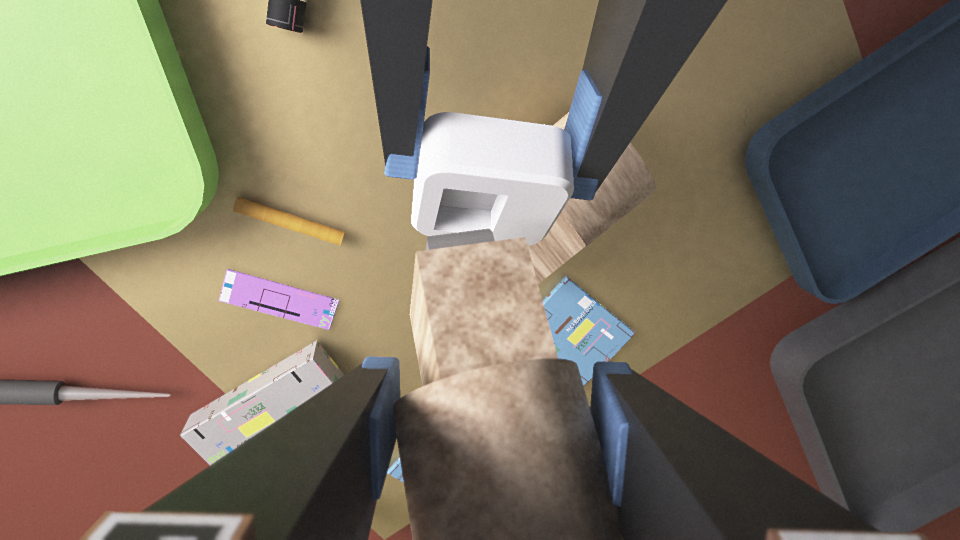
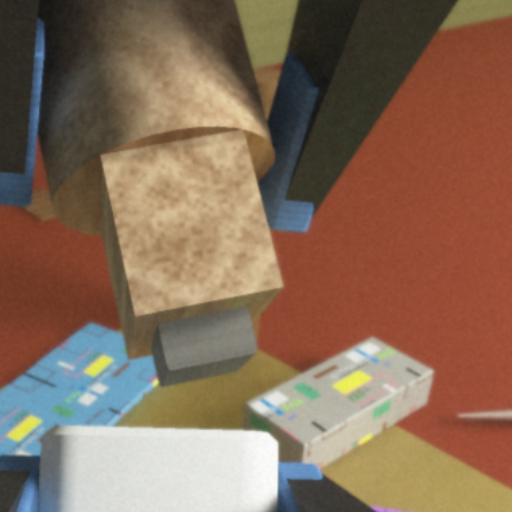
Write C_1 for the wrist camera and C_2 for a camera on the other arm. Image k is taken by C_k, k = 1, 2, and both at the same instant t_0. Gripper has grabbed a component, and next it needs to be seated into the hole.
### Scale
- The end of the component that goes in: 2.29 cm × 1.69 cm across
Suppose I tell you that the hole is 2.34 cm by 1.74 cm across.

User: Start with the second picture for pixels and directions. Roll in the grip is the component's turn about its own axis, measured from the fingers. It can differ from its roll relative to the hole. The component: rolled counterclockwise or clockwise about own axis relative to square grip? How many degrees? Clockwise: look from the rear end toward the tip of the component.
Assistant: Clockwise, 8°
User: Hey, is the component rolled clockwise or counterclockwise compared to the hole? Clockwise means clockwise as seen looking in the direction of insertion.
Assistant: Counterclockwise
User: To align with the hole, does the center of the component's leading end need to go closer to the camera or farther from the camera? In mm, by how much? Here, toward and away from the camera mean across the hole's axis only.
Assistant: Farther, 1 mm
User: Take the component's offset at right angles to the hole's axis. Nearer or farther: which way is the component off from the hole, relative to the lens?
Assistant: Nearer
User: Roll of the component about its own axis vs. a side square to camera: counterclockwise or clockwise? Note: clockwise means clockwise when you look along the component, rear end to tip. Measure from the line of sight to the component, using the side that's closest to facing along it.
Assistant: Counterclockwise
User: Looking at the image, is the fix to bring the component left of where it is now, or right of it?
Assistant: The fix is to bring it left.
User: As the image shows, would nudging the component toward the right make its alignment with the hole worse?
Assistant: Yes
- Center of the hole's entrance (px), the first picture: (468, 213)
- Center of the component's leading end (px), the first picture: (454, 250)
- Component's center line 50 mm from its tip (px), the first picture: (495, 438)
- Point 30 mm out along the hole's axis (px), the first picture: (465, 313)
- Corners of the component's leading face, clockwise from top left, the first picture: (427, 236), (489, 228), (477, 263), (423, 270)
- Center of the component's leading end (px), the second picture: (205, 371)
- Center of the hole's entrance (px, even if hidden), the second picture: (184, 437)
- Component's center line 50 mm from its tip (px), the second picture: (151, 137)
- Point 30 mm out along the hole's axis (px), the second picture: (187, 286)
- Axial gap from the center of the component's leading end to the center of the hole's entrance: 13 mm
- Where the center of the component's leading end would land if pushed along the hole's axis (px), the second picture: (204, 437)
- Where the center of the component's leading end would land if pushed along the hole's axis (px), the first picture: (456, 209)
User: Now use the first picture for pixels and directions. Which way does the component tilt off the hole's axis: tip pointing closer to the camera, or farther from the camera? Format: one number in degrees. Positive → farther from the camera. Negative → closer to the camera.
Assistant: -2
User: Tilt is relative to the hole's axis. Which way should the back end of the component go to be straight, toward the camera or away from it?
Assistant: Toward the camera, by 2°.
